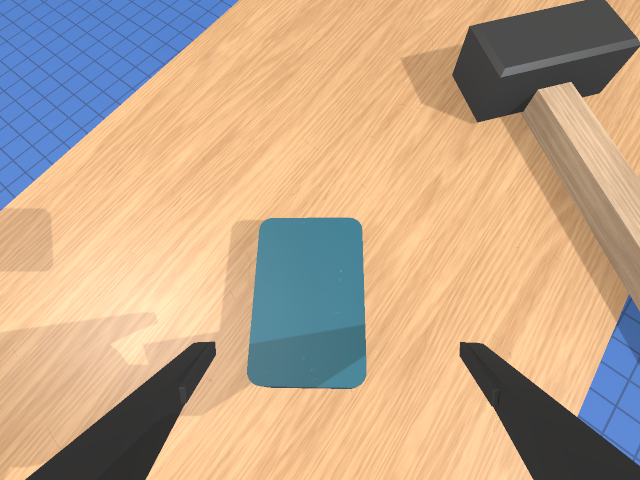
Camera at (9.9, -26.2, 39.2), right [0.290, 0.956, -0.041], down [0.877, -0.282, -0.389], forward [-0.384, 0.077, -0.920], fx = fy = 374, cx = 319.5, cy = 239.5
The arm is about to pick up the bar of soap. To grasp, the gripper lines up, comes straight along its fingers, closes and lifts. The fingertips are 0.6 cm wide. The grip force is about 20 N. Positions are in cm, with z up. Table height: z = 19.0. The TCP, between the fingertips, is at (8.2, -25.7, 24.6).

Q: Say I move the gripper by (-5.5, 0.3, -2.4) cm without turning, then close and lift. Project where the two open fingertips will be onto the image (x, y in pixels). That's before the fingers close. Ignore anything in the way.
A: (215, 242) and (401, 240)

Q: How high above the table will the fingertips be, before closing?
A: 3.2 cm

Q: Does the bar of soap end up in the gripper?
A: No

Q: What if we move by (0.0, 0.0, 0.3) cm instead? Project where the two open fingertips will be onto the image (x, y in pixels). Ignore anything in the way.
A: (213, 346) and (461, 347)

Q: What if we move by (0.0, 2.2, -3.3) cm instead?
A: (282, 342) and (481, 342)
